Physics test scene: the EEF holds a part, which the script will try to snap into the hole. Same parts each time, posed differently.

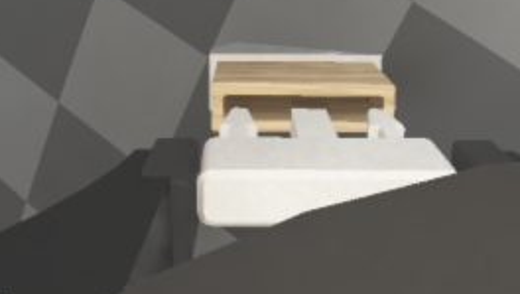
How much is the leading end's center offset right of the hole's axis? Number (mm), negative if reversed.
0.0
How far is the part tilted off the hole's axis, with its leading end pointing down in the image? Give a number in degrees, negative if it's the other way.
0.0
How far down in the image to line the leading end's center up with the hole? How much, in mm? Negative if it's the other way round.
0.0
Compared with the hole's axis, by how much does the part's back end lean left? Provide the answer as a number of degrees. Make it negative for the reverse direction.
0.0

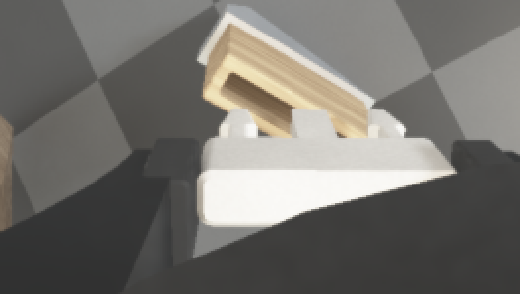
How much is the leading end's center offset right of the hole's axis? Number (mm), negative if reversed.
2.4
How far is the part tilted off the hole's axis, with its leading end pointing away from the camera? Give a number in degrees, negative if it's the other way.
6.8
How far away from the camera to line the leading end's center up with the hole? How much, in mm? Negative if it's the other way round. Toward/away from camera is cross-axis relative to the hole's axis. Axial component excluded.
2.3

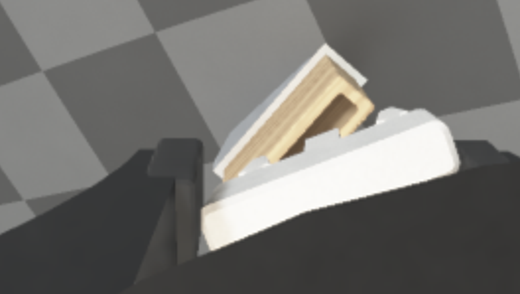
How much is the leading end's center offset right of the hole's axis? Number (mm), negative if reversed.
6.5
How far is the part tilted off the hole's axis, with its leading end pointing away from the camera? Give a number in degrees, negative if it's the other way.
9.0
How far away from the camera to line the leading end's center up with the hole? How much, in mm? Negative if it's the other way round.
4.0
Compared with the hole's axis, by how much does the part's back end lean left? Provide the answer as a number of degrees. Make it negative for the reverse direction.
3.2

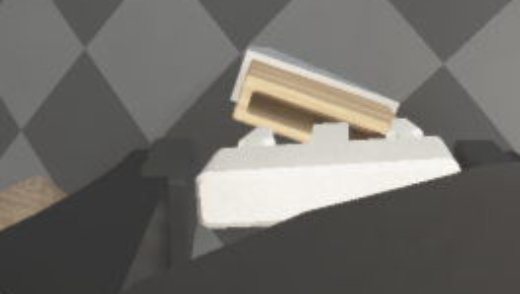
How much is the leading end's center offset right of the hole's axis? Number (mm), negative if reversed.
1.0
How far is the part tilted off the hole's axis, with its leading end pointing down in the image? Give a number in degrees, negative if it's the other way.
2.9
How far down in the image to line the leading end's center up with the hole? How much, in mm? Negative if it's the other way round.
2.7
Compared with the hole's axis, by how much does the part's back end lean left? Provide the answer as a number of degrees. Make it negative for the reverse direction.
4.6

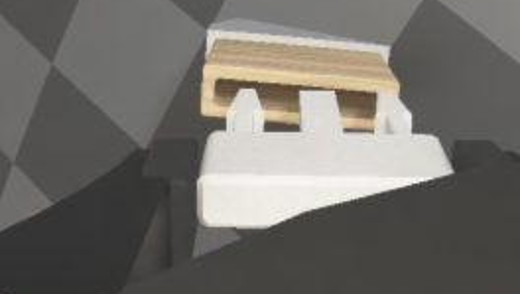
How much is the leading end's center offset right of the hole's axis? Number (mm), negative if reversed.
3.0
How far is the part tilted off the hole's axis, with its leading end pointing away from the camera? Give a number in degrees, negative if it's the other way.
-3.1
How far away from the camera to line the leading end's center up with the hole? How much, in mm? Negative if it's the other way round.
-0.8
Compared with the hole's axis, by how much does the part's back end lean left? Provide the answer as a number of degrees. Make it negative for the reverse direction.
0.8

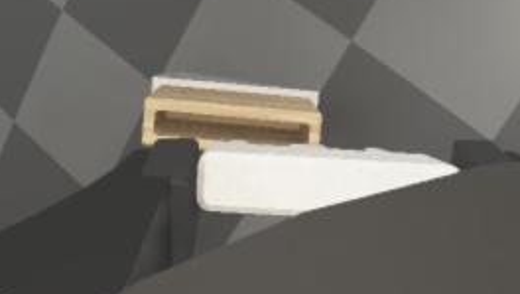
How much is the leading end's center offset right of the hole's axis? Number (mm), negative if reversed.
14.5
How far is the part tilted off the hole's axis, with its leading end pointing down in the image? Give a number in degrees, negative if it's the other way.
5.9
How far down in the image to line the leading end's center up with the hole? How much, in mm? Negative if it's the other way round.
-2.9
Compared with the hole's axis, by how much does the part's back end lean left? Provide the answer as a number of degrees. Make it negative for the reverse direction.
-0.3

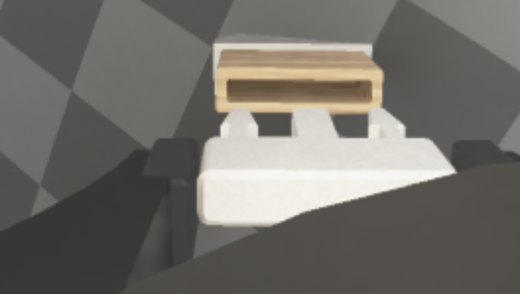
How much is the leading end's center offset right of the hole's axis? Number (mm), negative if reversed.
0.0
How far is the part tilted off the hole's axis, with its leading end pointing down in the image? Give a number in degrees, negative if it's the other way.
-0.1
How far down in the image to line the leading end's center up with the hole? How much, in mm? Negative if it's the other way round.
0.0
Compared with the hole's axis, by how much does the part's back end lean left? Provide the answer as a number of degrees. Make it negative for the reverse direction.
0.1

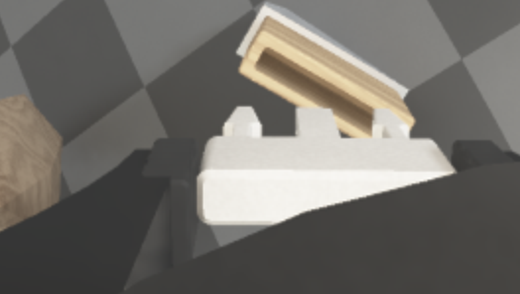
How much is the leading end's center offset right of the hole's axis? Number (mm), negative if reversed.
-3.4
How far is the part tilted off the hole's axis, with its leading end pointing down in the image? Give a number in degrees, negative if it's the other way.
0.3
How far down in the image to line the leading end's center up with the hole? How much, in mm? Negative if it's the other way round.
-1.4
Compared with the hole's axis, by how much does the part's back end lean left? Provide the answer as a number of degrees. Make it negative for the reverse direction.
-2.0
